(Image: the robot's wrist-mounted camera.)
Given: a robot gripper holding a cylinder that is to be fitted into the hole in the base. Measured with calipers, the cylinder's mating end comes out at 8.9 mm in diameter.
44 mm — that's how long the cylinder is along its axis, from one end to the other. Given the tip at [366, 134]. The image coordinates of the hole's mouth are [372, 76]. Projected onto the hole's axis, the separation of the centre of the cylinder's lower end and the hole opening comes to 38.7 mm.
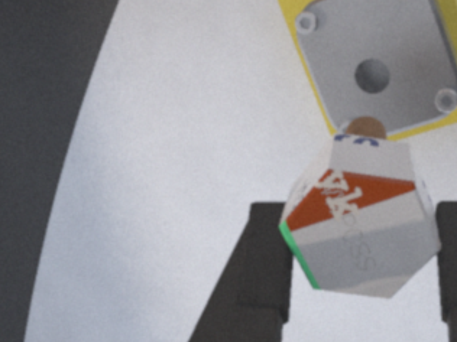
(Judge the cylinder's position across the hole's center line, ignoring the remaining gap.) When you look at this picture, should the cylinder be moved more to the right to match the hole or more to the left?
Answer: left
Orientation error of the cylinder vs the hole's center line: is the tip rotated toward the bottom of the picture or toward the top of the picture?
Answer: Up
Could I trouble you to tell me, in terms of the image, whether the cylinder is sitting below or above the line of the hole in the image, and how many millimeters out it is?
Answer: Below, 3.6 mm
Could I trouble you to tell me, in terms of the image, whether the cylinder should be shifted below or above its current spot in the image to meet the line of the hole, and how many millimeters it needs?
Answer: Above, 3.6 mm
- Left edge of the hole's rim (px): [354, 75]
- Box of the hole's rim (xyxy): [354, 58, 389, 93]
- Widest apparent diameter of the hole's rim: 36 px
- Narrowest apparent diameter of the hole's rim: 34 px
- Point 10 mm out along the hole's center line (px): [364, 85]
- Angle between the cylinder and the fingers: 28°
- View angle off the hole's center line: 17°
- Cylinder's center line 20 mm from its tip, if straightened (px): [344, 168]
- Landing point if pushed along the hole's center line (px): [394, 89]
